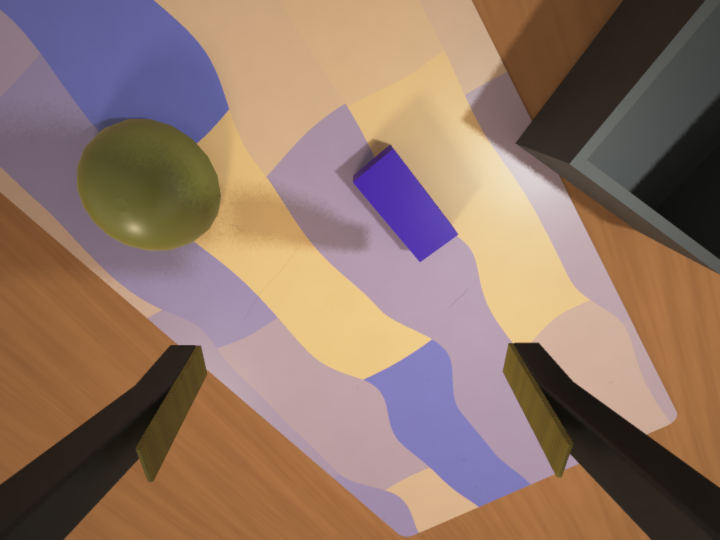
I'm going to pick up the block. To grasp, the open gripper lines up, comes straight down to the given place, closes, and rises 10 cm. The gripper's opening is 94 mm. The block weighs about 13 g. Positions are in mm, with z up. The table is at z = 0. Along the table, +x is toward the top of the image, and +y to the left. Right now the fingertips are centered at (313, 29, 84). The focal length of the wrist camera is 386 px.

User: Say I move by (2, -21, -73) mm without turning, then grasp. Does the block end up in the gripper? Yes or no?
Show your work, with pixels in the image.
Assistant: Open fingertips: (301, 257) and (497, 256)
Their height above the table: 11 mm
Way in: clear.
The fingers overlap it by 2 mm from their tips.
They only catch its edge, so the first finger pushes it aside.
Answer: No
